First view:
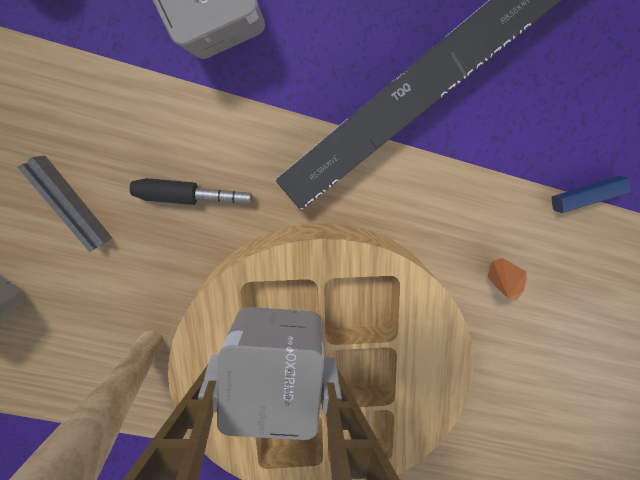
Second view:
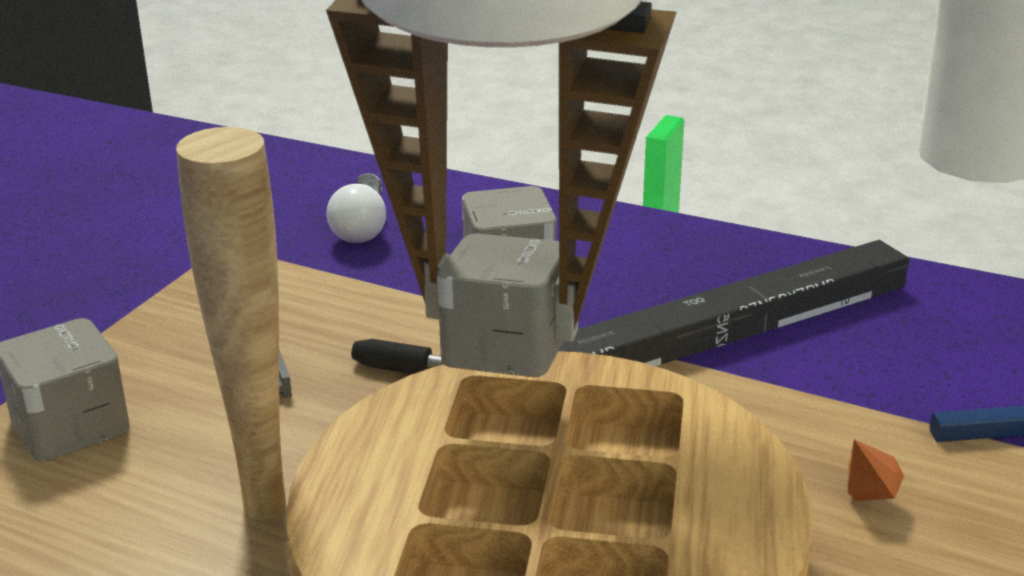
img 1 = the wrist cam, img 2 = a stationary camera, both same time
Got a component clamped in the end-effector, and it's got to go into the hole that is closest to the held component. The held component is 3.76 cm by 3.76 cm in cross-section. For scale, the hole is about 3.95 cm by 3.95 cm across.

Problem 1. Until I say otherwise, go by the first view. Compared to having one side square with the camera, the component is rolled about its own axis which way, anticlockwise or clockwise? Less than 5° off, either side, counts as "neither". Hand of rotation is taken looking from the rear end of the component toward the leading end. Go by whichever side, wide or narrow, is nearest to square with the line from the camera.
anticlockwise

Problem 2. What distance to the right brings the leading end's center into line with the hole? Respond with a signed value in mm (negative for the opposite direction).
-0.1

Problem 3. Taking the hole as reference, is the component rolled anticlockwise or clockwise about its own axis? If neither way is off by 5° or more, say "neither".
clockwise

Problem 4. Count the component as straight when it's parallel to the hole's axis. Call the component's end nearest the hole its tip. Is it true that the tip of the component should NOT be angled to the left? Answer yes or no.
no

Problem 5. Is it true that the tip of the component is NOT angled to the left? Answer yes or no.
yes

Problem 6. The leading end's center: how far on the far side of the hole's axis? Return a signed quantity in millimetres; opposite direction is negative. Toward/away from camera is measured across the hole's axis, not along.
0.9

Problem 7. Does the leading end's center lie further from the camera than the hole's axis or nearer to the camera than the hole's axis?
further

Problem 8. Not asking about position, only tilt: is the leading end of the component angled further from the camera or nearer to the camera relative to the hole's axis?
further

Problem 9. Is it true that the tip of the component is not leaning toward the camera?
Yes
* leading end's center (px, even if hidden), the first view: (278, 346)
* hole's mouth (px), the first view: (281, 315)
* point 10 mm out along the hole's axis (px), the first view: (280, 325)
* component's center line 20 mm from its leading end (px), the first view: (273, 372)
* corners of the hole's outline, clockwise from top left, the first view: (239, 282), (317, 278), (319, 345), (246, 349)
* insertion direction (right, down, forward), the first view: [-0.05, -0.31, 0.95]
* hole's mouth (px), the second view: (506, 409)
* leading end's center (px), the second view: (505, 347)
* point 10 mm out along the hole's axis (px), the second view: (506, 386)
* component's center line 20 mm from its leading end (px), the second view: (504, 296)
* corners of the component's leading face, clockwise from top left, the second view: (471, 319), (568, 330), (542, 378), (439, 366)
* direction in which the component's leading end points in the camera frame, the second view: [0.02, 0.90, 0.43]
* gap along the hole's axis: 26.8 mm
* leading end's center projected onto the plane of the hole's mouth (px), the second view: (506, 410)
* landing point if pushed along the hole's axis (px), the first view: (281, 316)

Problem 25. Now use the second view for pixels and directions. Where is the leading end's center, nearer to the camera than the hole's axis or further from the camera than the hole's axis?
nearer
